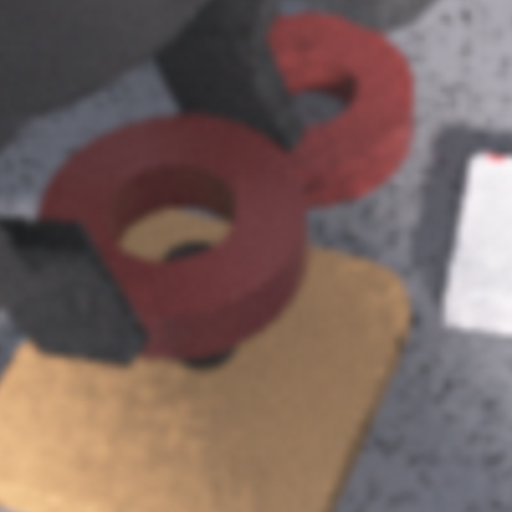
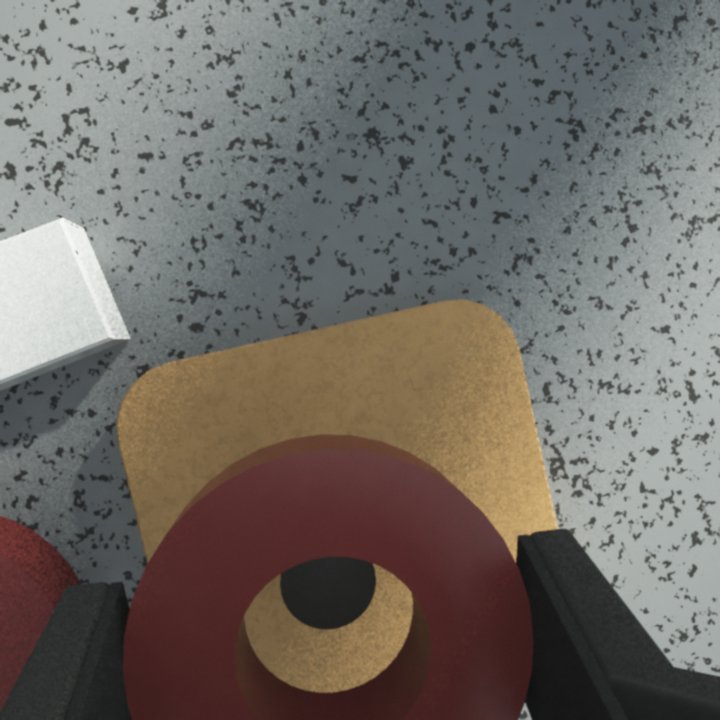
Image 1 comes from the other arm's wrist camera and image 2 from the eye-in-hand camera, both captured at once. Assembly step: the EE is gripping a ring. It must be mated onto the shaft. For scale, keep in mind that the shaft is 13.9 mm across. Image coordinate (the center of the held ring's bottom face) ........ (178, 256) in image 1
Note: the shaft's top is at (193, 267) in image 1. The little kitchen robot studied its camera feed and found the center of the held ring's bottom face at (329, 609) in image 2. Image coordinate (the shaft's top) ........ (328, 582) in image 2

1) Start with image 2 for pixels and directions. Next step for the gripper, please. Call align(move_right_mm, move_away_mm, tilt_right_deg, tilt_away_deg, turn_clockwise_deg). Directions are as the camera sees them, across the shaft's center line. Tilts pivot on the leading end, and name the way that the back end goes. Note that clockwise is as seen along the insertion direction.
align(0.3, -3.5, 0, 0, 0)
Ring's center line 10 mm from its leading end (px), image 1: (173, 221)
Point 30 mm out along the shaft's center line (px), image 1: (179, 160)
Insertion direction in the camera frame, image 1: [0.01, 0.67, 0.75]
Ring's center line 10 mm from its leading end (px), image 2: (332, 642)
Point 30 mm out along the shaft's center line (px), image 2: (341, 694)
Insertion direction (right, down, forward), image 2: [-0.09, -0.03, 1.00]
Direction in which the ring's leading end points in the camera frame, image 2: [-0.09, -0.03, 1.00]
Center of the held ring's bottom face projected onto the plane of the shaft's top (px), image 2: (329, 605)
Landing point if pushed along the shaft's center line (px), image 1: (179, 260)
